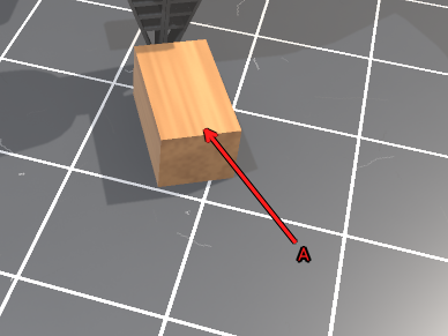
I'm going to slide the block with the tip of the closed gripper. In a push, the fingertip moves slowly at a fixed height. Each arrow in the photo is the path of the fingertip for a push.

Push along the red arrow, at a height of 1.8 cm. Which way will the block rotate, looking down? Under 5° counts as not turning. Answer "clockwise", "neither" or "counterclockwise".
neither
